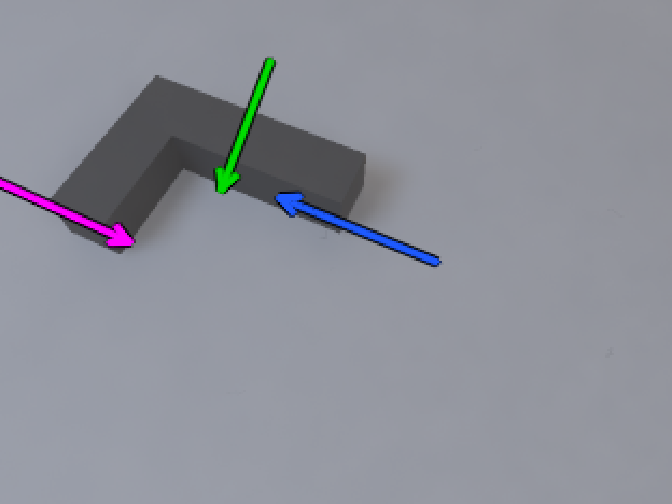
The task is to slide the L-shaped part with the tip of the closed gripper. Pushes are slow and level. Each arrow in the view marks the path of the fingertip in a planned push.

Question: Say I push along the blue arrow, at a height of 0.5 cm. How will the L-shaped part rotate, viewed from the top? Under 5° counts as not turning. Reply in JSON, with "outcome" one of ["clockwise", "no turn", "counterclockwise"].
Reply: {"outcome": "no turn"}
